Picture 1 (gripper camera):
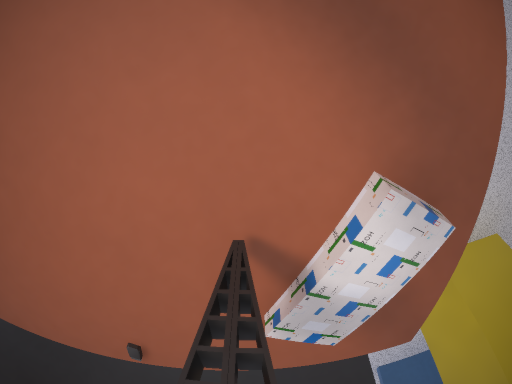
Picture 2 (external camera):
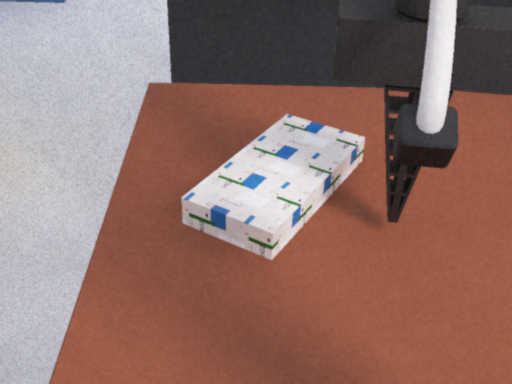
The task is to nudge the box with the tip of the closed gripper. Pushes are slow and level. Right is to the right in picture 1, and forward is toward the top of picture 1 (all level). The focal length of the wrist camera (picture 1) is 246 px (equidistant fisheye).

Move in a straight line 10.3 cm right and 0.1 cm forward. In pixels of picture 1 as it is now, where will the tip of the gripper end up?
(373, 243)

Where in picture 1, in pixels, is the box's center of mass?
(353, 282)

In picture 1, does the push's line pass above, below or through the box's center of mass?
Above it

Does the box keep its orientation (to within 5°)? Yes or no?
No
